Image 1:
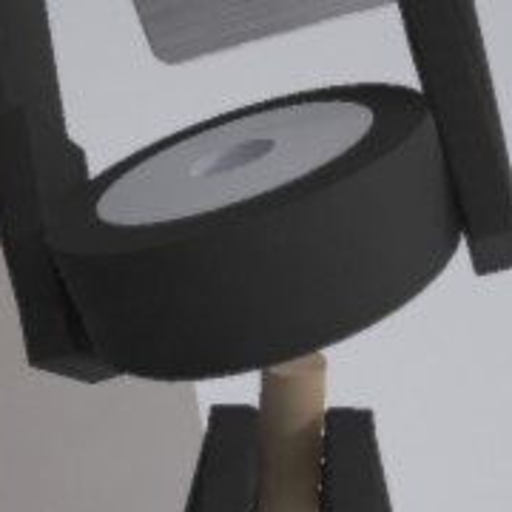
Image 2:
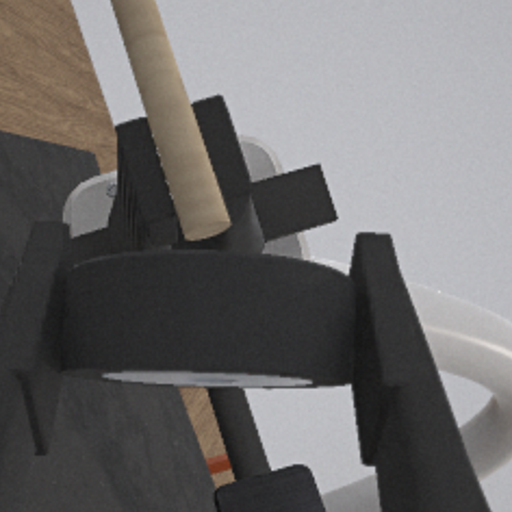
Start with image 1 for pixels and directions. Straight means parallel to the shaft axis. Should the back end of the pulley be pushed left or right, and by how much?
Right, 19°
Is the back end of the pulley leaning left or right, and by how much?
Left, 19°
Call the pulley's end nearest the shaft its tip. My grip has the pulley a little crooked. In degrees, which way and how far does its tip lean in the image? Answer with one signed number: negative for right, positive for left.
-19°
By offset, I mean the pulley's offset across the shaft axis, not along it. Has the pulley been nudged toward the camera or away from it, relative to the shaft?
Away from it
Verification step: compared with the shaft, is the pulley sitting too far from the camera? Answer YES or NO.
YES
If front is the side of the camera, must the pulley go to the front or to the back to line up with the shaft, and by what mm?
To the front, 4 mm.
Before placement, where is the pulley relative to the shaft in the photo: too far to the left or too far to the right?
It's too far to the left.
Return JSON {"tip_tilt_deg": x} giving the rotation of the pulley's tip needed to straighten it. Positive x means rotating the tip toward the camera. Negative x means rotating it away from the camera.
{"tip_tilt_deg": 2}
